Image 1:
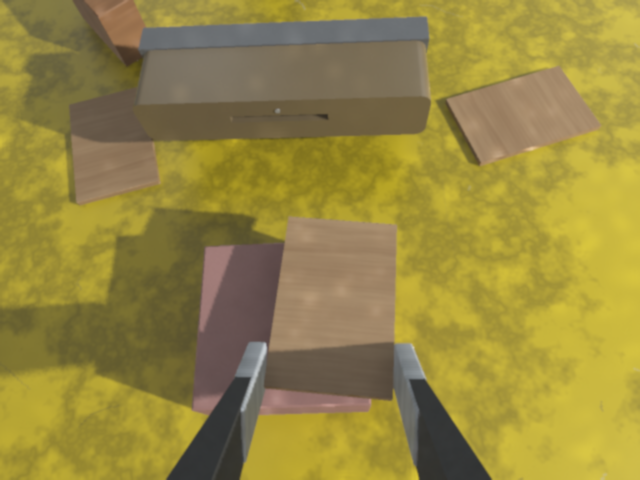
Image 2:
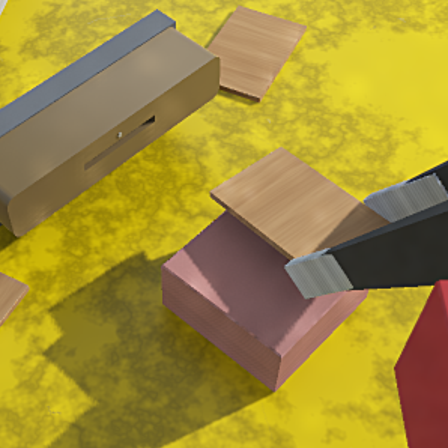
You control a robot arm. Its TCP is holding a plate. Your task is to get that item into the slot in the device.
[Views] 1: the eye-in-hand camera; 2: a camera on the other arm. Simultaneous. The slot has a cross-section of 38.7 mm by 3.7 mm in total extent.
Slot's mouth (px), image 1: (279, 118)
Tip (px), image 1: (342, 222)
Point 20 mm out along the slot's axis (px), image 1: (276, 161)
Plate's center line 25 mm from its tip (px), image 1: (336, 287)
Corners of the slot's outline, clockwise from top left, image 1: (229, 116), (328, 113), (328, 119), (231, 122)
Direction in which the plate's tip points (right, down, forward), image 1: [0.10, -0.87, 0.48]
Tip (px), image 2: (245, 170)
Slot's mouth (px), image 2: (120, 142)
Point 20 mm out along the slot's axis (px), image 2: (154, 168)
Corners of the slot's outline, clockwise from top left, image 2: (83, 165), (154, 115), (154, 121), (84, 171)
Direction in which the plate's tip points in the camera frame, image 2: [-0.63, -0.58, 0.52]
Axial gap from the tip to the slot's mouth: 46.0 mm
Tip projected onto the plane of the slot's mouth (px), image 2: (163, 112)
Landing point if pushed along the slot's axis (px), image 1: (341, 117)
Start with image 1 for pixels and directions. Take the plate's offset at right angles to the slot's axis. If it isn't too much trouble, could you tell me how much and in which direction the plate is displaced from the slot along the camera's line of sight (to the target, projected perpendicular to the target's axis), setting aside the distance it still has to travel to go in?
1.9 mm toward the camera
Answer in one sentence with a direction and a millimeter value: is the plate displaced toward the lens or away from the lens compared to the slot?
It is displaced 1.9 mm toward the lens.
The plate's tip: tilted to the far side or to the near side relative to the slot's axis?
Far side
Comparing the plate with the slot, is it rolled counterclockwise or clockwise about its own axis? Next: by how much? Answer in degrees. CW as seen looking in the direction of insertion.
Clockwise, 2 degrees
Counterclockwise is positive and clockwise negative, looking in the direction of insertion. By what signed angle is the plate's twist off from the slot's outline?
-2°
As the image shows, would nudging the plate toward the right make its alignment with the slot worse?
Yes
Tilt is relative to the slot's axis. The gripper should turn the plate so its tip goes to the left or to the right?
So the tip goes to the left.
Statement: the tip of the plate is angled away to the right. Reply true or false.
true
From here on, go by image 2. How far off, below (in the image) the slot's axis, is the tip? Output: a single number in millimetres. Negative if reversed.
-20.4
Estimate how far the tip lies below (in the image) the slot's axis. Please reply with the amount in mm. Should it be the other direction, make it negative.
-20.4
